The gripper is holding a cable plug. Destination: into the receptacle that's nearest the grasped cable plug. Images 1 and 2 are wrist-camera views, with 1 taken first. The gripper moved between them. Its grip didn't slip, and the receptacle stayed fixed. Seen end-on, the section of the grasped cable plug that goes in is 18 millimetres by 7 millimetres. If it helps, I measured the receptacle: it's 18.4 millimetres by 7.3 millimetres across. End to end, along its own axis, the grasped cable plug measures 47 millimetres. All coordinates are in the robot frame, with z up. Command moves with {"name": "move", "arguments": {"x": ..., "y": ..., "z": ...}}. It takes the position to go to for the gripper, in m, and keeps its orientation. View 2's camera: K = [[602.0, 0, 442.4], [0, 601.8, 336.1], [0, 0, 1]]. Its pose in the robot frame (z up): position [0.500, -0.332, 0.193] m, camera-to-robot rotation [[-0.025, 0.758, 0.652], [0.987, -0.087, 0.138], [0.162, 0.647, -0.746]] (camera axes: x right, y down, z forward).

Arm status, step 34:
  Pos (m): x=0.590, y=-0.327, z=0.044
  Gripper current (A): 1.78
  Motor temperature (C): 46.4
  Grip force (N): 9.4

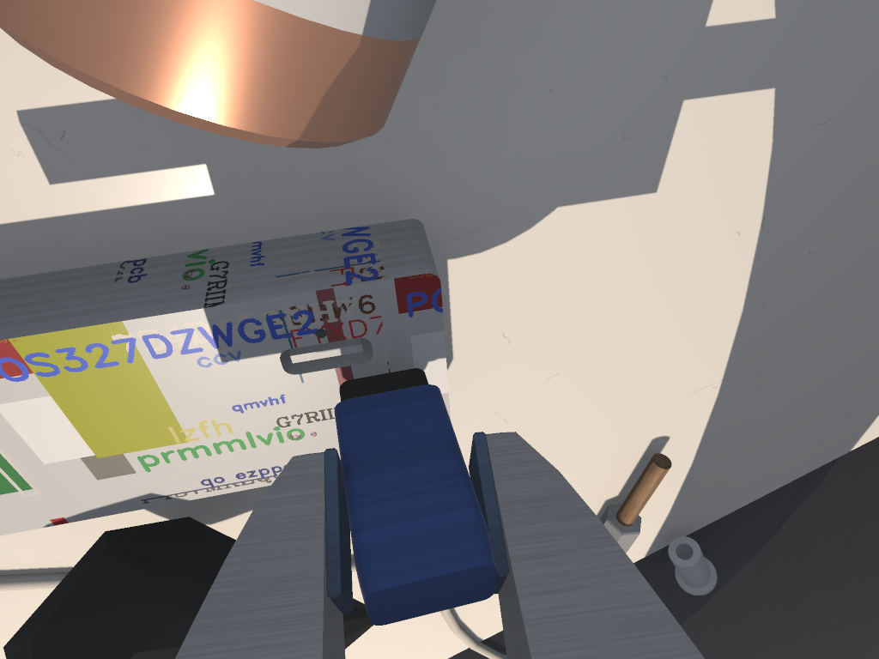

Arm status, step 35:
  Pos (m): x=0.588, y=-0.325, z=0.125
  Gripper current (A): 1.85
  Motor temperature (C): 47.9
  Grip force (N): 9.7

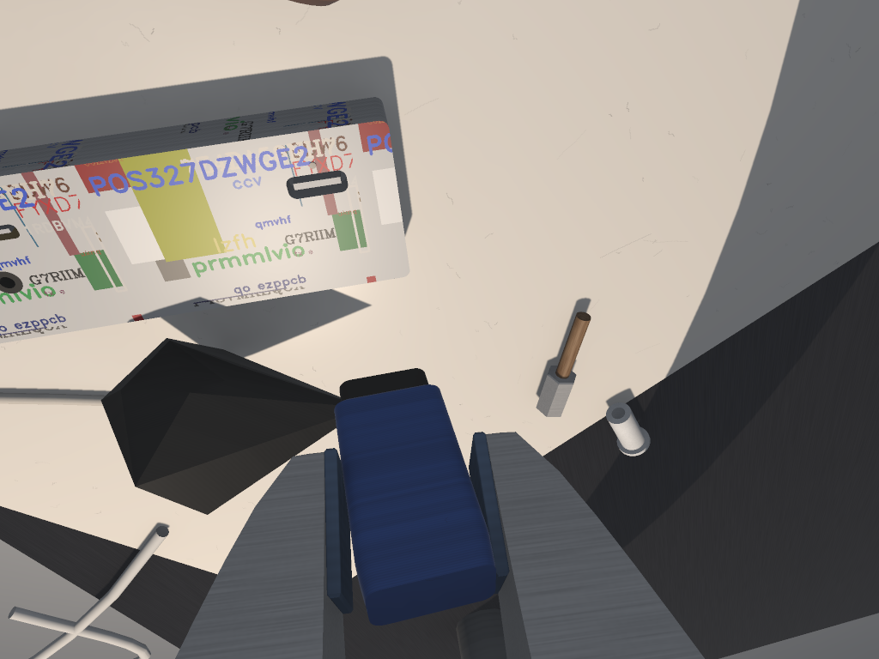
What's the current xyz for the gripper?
x=0.588, y=-0.325, z=0.125
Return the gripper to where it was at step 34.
{"name": "move", "arguments": {"x": 0.590, "y": -0.327, "z": 0.044}}
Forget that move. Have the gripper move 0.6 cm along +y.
{"name": "move", "arguments": {"x": 0.588, "y": -0.319, "z": 0.125}}
